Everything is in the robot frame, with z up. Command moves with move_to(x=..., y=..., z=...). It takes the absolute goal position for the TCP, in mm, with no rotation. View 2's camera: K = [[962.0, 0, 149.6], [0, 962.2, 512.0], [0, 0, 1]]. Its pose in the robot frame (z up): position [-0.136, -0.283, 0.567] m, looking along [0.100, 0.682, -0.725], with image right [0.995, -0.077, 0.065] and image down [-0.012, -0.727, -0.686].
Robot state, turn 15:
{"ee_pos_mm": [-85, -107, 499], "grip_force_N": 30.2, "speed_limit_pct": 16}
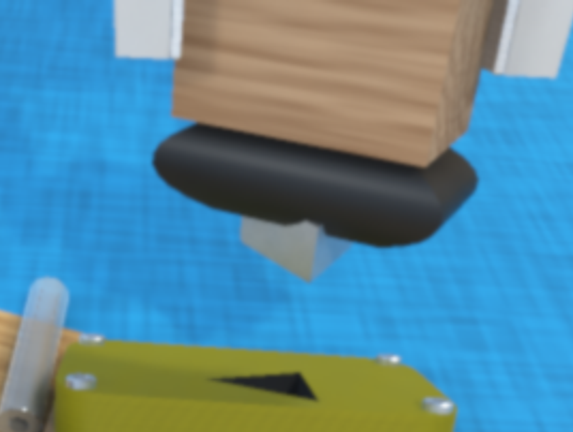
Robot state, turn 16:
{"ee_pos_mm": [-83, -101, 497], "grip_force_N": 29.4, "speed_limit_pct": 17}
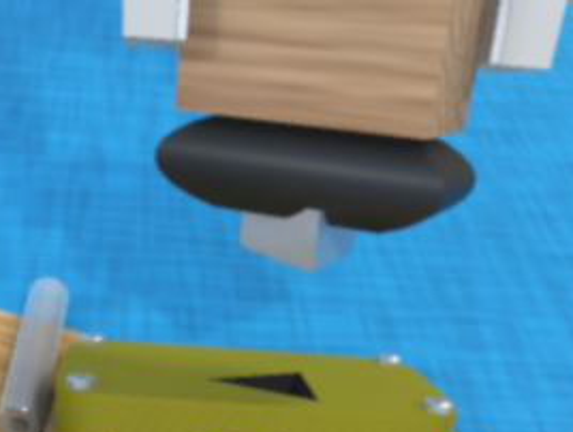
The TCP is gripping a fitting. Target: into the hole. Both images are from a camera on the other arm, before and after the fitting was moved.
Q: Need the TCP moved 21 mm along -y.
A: move_to(x=-83, y=-122, z=497)
